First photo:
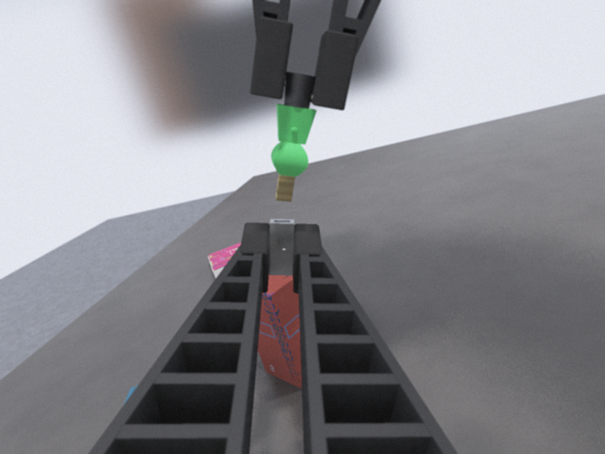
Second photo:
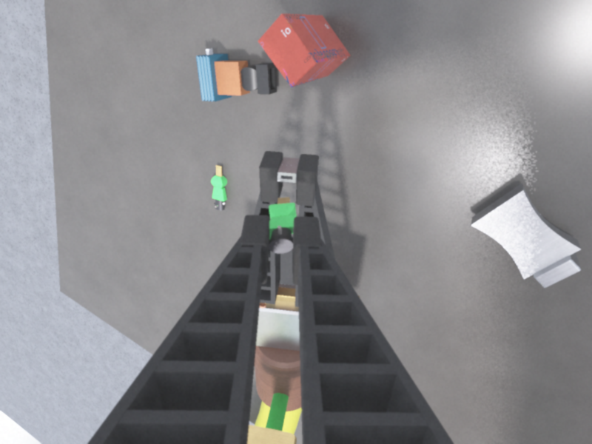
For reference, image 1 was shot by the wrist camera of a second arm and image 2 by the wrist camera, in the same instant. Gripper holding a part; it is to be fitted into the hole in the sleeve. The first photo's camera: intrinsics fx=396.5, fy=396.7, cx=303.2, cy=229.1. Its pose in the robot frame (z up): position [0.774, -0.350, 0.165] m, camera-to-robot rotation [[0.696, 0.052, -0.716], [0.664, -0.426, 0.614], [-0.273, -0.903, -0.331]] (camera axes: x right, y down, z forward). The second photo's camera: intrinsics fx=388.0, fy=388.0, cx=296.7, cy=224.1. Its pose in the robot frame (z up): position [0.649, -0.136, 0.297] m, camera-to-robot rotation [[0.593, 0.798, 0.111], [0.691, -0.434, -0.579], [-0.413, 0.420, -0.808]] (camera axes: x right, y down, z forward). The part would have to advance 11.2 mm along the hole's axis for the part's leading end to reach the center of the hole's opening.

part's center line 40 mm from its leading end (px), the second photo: (281, 238)
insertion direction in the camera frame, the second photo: [0.11, -0.49, 0.86]
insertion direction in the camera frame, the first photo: [-0.04, 0.94, 0.35]

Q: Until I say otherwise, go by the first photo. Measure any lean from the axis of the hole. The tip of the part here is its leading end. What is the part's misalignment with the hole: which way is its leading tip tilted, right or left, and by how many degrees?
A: Left, 6 degrees

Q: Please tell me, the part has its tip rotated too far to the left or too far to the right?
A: Too far to the left.
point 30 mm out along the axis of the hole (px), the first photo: (283, 149)
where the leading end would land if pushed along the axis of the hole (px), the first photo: (282, 227)

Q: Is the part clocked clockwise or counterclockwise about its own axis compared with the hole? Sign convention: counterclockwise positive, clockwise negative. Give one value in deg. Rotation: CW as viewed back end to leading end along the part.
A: 8
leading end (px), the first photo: (283, 200)

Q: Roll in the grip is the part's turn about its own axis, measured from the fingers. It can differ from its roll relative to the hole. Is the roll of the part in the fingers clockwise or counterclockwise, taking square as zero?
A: counterclockwise

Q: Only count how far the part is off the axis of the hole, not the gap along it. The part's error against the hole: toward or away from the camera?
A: Toward
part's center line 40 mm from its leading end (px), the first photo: (298, 93)
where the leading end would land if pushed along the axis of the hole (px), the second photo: (286, 190)
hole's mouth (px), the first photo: (282, 221)
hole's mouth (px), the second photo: (286, 177)
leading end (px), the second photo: (284, 198)

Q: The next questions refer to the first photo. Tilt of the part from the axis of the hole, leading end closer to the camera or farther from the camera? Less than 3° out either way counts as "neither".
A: neither
